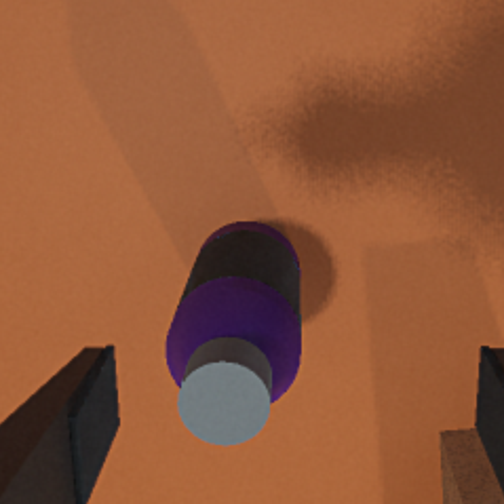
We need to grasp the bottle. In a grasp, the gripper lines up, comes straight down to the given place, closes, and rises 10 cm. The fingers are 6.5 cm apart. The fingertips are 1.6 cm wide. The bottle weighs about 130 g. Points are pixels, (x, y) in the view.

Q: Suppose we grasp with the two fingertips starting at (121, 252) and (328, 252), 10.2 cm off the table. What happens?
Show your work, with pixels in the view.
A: Way in: clear.
Between the pads: nothing. They close 1.8 cm to the side of it.
Answer: The fingers miss it, and close on air.
